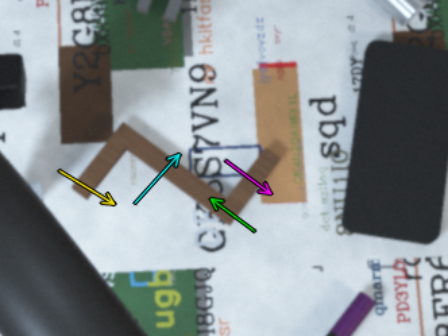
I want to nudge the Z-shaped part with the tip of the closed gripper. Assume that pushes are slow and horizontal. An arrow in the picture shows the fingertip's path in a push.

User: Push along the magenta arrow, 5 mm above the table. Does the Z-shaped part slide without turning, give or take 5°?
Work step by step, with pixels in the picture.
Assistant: The push goes from (226, 160) to (270, 193).
In the picture, it goes mostly right.
The center of mass is at (176, 173).
The push's line passes above the center of mass.
Pushing right, above the center of mass, turns it clockwise.
Answer: No
